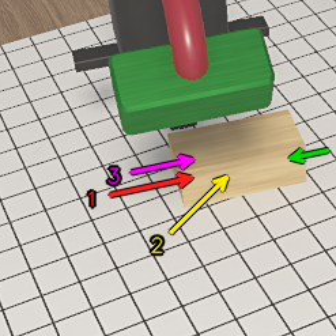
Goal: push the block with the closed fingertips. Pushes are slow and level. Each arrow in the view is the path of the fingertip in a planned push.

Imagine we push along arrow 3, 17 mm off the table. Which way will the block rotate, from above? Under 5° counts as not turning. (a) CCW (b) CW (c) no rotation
c
